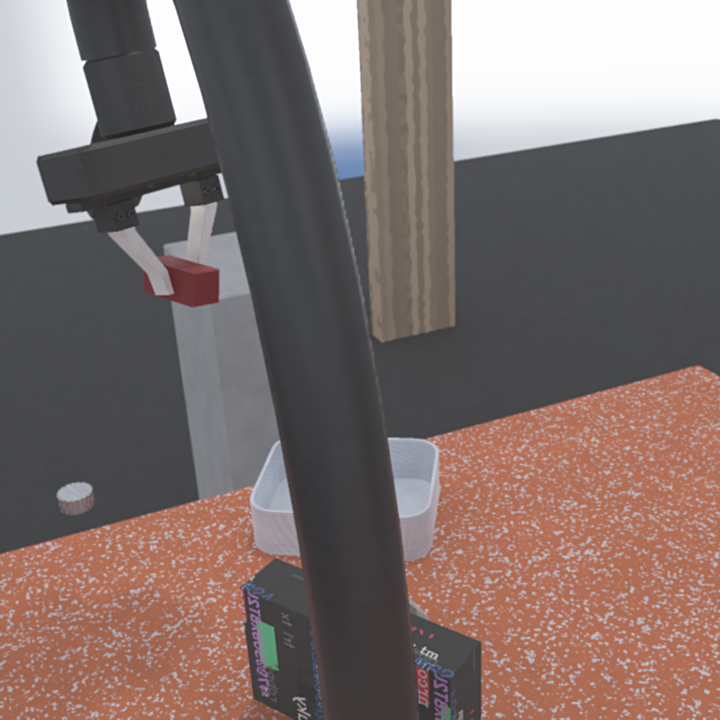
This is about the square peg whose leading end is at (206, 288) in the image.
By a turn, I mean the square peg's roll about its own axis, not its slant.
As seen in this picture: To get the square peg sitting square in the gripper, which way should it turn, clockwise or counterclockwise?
counterclockwise
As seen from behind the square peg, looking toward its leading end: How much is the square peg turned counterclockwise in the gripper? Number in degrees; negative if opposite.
10
